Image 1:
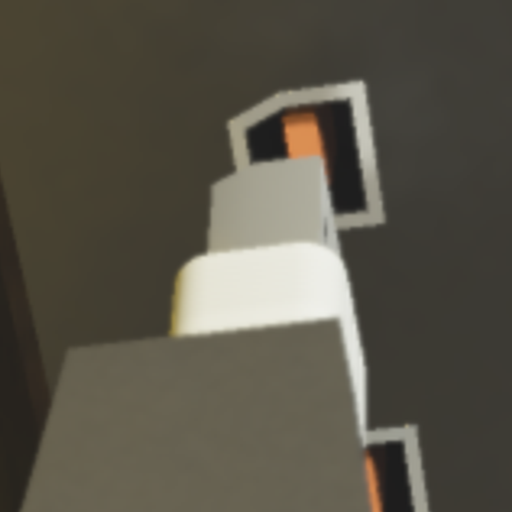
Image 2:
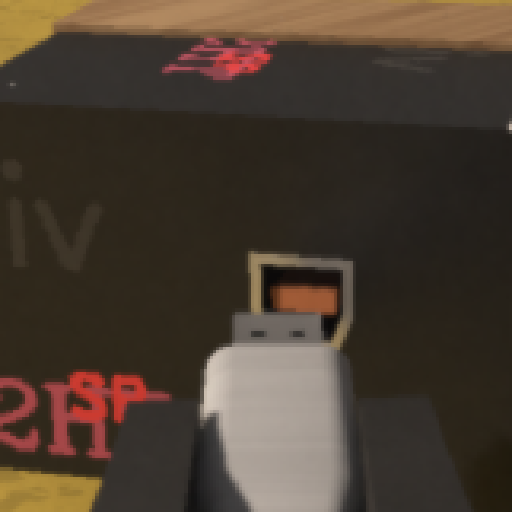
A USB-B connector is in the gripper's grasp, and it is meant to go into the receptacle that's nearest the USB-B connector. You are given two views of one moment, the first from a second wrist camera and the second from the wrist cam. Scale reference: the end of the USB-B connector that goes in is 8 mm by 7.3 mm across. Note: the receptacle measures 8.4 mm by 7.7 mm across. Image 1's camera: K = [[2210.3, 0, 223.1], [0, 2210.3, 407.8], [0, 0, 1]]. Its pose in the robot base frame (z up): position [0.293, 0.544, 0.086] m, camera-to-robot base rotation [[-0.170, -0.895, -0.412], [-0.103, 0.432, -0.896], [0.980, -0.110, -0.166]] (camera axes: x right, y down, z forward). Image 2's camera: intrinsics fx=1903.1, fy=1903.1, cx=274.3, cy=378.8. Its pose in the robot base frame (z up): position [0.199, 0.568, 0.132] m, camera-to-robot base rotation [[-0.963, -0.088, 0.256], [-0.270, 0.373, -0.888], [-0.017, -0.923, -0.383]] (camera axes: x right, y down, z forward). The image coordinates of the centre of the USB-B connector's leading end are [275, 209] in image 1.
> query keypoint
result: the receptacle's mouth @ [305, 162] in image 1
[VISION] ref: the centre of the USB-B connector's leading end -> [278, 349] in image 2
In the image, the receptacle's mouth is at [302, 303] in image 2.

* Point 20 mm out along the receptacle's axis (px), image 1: [282, 270]
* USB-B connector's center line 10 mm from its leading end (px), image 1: [272, 304]
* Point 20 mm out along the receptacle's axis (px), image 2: [243, 380]
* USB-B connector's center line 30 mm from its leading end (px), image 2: [279, 484]
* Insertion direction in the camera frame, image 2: [0.27, -0.37, 0.89]
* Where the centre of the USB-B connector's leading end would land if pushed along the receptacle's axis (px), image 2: [302, 316]
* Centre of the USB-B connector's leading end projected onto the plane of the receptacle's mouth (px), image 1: [286, 164]

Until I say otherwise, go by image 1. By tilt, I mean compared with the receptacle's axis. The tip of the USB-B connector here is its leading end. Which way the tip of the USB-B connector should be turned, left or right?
It should be turned to the right.

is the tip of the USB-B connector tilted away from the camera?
no

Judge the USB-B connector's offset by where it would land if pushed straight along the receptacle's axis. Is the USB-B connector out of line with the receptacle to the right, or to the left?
left

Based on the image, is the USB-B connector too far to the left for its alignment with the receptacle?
Yes

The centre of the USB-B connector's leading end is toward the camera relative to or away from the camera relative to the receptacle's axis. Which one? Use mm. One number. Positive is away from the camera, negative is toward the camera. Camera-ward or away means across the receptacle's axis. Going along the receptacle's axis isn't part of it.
+0.5
